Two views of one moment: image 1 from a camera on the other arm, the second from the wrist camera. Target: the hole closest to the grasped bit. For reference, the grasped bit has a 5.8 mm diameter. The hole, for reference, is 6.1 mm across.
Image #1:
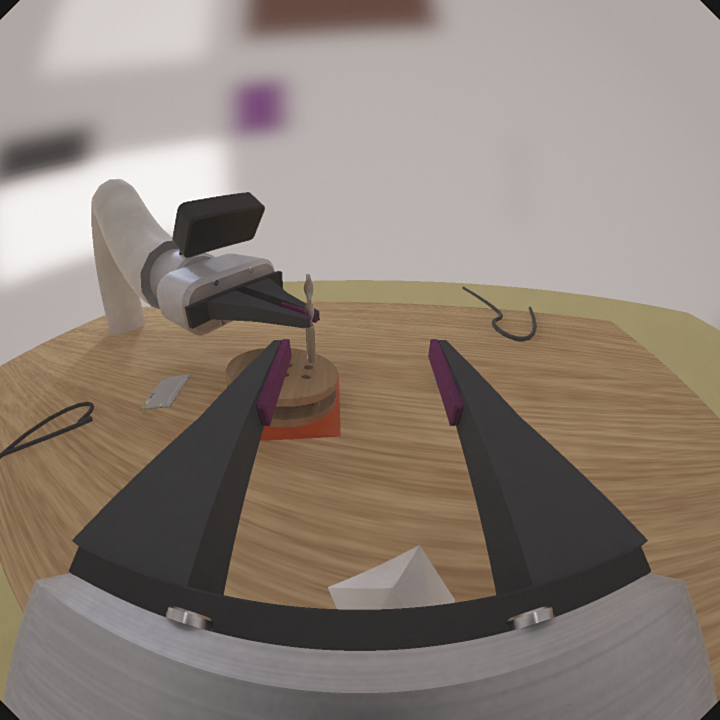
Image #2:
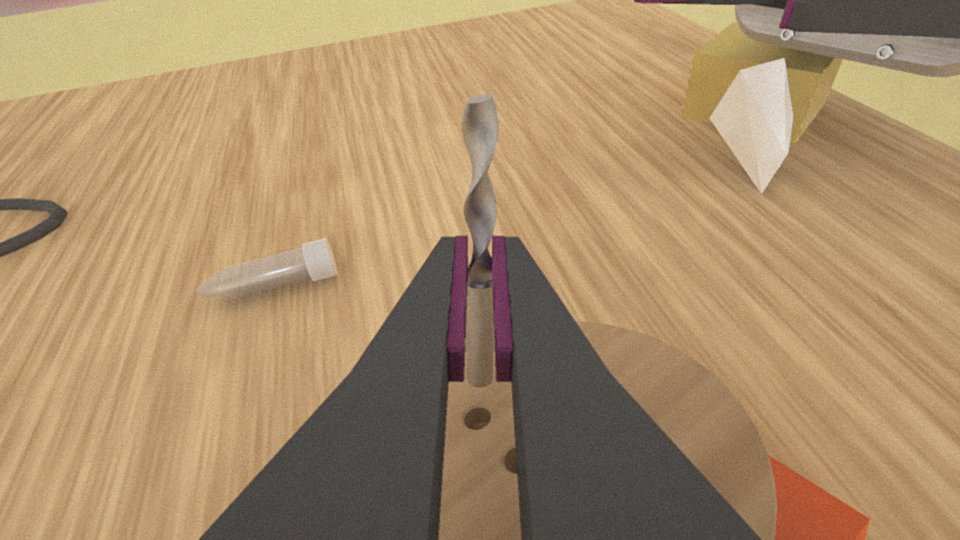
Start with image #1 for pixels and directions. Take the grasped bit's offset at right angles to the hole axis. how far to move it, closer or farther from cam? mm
farther, 4 mm

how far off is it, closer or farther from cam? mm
closer, 4 mm

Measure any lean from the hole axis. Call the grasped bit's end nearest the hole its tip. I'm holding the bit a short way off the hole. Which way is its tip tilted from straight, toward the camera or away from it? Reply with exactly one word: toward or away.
away

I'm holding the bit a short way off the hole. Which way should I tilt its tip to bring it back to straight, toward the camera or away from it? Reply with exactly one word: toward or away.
toward
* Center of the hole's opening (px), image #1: (308, 367)
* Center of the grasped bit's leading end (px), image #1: (311, 361)
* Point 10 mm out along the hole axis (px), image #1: (309, 353)
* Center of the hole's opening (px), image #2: (477, 416)
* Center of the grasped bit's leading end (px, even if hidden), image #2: (480, 379)
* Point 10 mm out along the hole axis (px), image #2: (467, 385)
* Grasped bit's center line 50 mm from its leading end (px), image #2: (480, 158)
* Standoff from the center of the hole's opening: 7 mm
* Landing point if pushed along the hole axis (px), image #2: (485, 400)
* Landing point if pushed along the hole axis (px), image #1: (310, 370)

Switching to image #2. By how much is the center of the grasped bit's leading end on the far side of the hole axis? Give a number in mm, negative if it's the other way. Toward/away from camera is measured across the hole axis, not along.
+4
